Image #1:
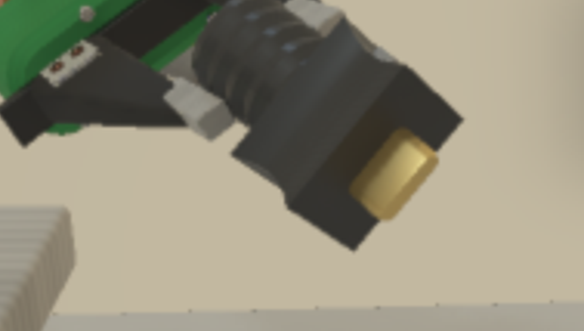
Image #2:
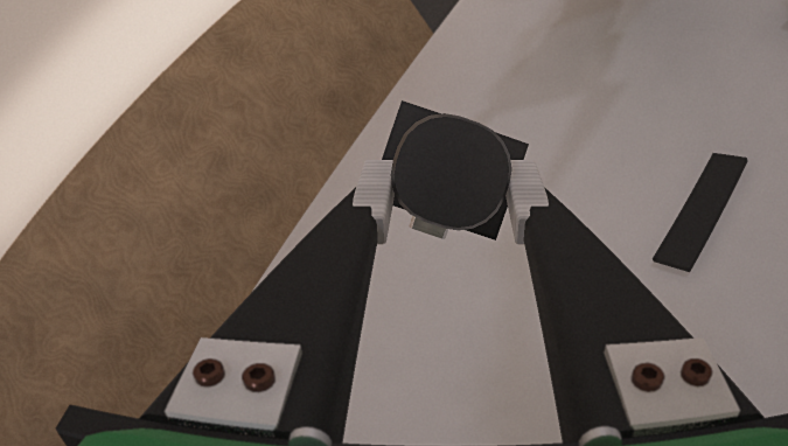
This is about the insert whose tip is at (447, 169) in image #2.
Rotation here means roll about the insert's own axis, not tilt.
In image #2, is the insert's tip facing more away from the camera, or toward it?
Away
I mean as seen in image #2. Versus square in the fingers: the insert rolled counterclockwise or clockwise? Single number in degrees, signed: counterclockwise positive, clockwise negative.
-19
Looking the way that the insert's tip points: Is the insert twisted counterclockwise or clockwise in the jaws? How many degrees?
Clockwise, 19°
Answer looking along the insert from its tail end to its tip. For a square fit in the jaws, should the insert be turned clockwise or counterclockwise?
Counterclockwise
